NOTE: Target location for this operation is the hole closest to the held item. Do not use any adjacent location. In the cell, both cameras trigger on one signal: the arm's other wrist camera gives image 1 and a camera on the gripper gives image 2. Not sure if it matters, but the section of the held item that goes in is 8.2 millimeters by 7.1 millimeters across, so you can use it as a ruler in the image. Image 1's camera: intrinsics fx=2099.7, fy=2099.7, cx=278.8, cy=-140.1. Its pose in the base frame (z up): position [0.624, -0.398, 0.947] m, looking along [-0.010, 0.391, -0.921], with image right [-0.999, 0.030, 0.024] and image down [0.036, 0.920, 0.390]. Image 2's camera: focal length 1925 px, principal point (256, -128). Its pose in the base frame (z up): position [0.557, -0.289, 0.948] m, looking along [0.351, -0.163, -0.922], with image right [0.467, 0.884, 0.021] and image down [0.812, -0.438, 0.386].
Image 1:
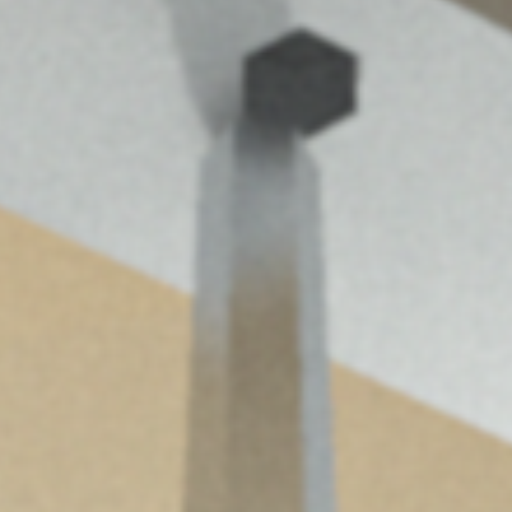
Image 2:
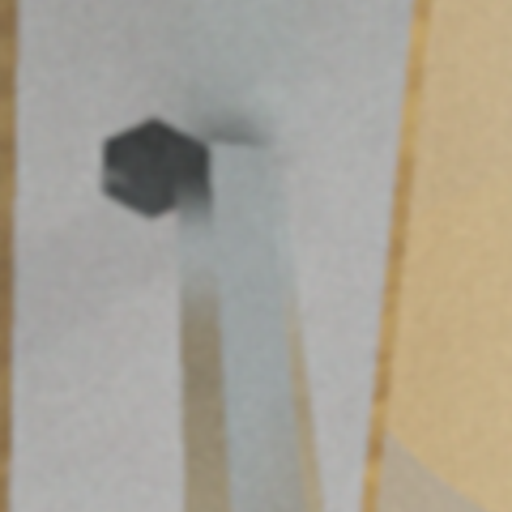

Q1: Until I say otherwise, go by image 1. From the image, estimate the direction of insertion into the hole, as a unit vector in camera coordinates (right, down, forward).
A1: [-0.02, -0.39, 0.92]
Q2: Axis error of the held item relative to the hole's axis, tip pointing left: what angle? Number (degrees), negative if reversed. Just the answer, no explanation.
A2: -1
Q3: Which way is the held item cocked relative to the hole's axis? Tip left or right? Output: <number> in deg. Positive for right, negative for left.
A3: 1
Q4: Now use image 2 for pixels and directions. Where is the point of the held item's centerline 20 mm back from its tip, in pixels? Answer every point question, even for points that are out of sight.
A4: (242, 349)
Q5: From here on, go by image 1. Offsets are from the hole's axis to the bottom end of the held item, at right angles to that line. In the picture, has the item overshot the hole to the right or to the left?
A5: It has overshot to the left.
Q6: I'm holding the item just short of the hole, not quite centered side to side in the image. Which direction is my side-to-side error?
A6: Leftward.
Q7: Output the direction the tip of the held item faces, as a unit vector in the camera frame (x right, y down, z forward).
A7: [-0.01, -0.42, 0.91]
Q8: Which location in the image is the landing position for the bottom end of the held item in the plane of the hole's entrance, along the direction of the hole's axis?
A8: (259, 150)
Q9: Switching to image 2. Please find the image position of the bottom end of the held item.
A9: (230, 183)
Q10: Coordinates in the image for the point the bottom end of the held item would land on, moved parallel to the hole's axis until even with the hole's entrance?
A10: (230, 171)
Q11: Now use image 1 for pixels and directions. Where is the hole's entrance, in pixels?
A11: (301, 85)
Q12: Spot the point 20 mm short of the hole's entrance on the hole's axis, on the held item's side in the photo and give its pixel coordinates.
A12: (312, 252)
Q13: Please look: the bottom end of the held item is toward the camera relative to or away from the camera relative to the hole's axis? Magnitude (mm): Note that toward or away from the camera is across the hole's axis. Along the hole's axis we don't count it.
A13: away, 4.9 mm
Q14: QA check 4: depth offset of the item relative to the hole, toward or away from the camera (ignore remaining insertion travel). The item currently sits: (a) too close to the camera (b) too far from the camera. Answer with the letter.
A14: b
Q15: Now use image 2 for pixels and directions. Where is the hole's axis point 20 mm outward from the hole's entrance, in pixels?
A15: (143, 331)
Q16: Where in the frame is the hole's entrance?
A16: (152, 169)
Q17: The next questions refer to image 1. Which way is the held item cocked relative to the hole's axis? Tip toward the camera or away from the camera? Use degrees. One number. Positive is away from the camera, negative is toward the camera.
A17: -2
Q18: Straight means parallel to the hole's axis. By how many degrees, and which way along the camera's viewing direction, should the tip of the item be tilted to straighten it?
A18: 2° away from the camera
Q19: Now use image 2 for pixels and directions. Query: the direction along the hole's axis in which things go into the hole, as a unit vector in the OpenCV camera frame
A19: [-0.02, -0.39, 0.92]
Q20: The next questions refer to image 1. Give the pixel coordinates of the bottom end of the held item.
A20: (259, 162)
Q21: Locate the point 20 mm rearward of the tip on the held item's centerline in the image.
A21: (259, 349)
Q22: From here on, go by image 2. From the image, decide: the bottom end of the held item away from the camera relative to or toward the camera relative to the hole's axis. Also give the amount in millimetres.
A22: away, 0.2 mm
